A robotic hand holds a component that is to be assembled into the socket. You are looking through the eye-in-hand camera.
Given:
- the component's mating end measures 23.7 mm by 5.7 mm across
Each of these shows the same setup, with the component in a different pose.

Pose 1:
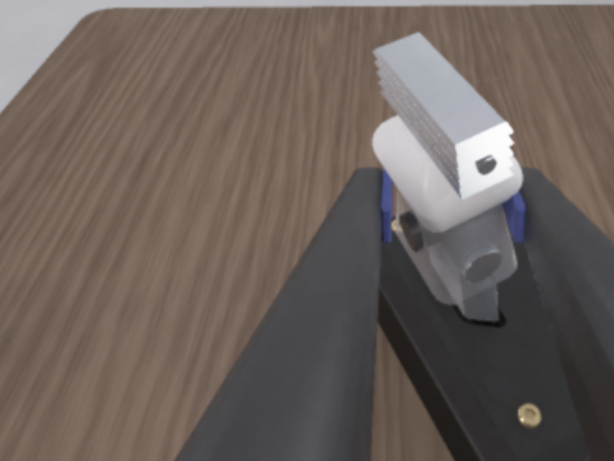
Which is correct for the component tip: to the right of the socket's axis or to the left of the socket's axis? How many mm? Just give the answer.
0 mm
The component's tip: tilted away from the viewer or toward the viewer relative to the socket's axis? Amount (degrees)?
6° away
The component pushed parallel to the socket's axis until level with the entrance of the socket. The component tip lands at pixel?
(458, 286)
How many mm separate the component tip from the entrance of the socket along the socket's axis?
1 mm

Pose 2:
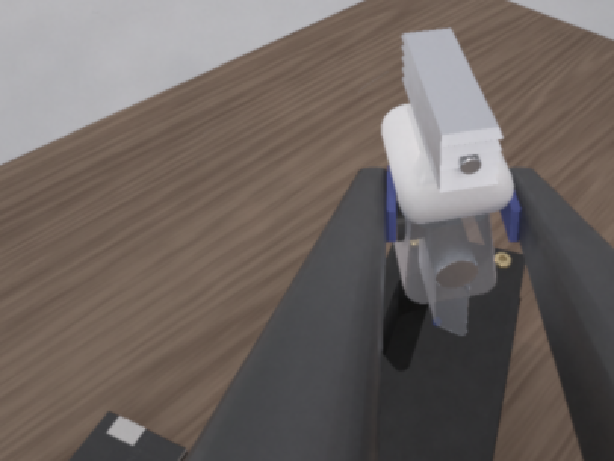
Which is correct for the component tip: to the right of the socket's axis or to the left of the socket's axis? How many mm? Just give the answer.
7 mm right
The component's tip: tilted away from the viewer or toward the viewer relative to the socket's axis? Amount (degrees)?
2° away
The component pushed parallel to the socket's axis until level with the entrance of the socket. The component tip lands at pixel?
(437, 309)
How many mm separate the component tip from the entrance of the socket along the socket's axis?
7 mm

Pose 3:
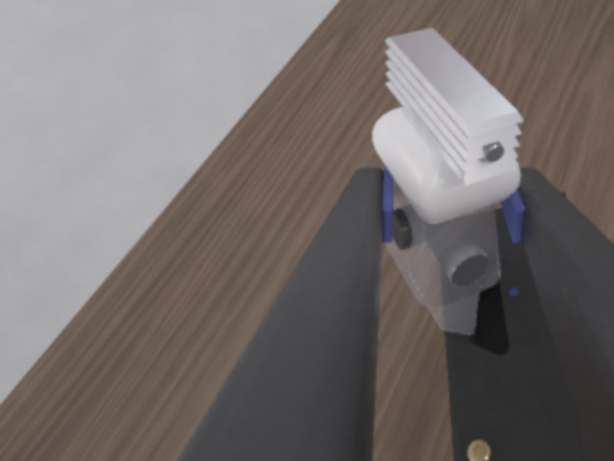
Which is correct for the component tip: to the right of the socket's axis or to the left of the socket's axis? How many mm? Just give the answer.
9 mm left
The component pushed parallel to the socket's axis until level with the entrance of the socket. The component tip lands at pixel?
(443, 309)
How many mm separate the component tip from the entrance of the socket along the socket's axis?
5 mm

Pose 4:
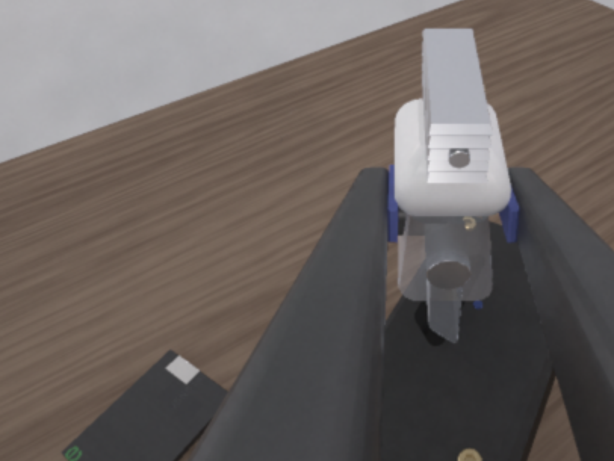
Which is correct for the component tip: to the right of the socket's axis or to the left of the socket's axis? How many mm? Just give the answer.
2 mm left
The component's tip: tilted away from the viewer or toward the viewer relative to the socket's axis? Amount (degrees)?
1° away
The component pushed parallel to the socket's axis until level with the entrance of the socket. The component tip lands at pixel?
(440, 302)
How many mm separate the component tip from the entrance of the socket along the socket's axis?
2 mm
